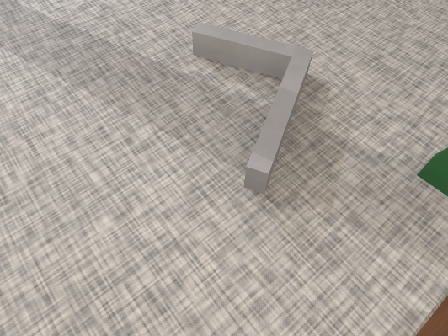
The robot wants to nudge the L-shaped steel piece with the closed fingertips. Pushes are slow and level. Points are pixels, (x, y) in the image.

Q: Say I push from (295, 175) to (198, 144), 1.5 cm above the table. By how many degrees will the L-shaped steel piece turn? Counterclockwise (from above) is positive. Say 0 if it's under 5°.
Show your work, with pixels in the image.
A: In the image, it goes mostly left.
The center of mass is at (264, 84).
The push's line passes below the center of mass.
Pushing left, below the center of mass, turns it clockwise.
Answer: -36
